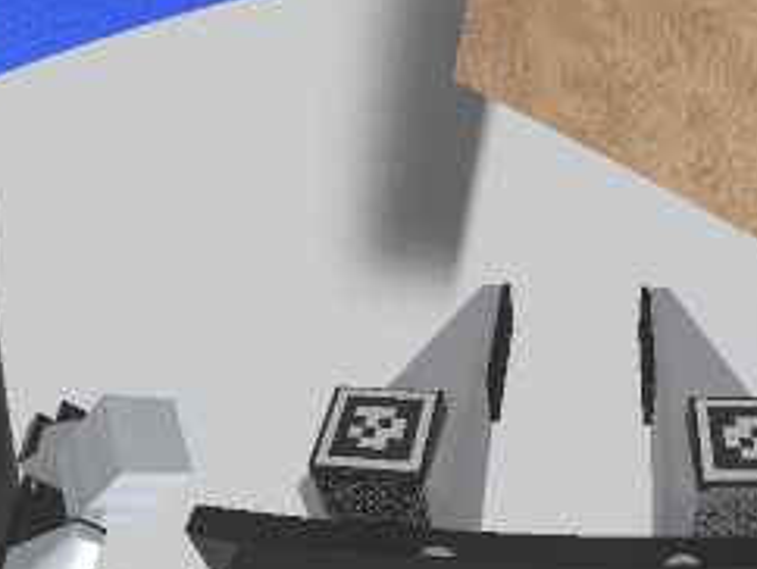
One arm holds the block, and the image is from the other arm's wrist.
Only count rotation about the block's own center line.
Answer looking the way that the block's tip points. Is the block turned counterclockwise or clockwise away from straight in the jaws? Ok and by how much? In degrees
Clockwise, 25°
